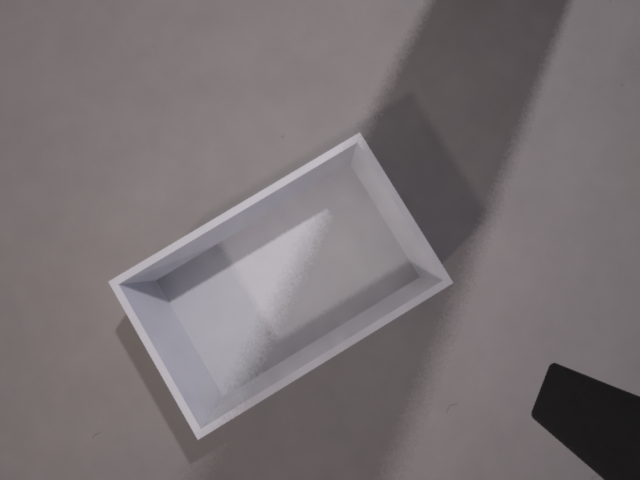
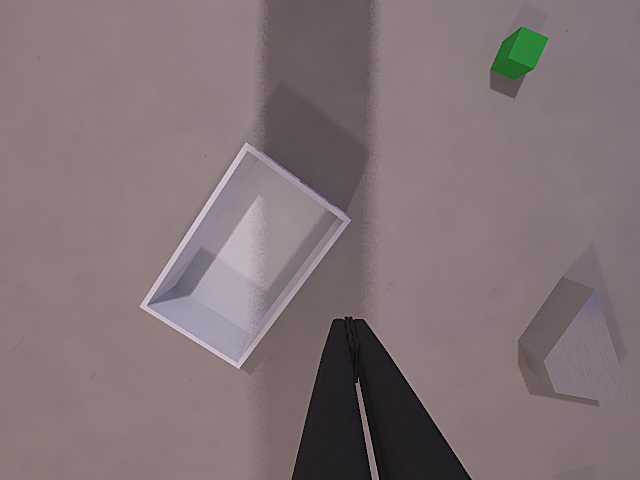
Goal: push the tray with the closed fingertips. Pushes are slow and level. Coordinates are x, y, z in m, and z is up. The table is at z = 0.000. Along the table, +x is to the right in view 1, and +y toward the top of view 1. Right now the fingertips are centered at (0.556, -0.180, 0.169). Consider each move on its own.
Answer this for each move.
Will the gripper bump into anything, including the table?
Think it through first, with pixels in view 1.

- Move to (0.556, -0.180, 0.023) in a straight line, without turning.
Path of the gripper's tip: (560, 397) to (401, 308)
Height above the table: 0.169 m to 0.023 m
After 0.121 m, a finger hits the tray at (416, 305).
Answer: Yes

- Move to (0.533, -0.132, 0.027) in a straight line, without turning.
Path of the gripper's tip: (560, 397) to (362, 226)
Height above the table: 0.169 m to 0.027 m
Nothing is in the way.
Answer: No
